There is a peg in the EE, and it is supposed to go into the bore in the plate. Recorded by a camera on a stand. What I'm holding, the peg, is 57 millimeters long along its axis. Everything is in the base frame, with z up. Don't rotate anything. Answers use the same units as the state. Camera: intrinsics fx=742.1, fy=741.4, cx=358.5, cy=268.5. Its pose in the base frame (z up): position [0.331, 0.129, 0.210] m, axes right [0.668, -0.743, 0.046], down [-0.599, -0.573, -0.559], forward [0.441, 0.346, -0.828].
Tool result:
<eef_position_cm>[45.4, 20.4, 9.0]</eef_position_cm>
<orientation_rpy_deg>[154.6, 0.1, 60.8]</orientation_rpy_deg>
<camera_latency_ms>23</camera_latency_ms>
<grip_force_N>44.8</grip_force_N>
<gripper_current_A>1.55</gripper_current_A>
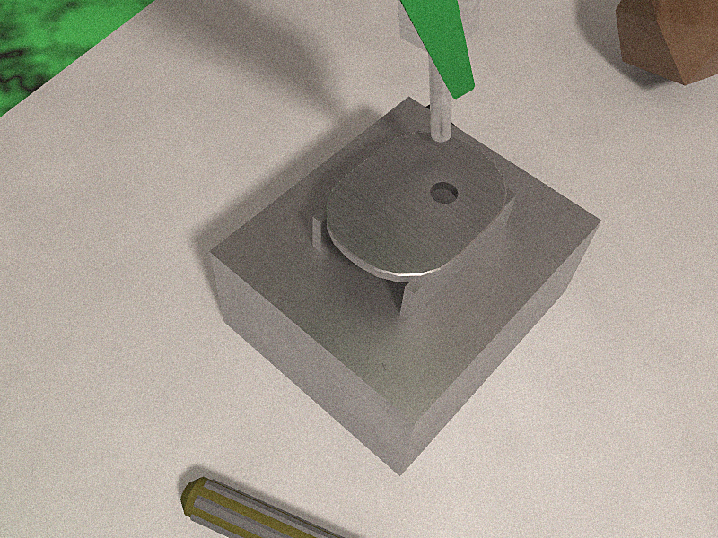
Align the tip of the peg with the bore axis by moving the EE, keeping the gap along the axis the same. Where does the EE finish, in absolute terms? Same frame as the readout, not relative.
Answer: [44.4, 19.4, 9.0]
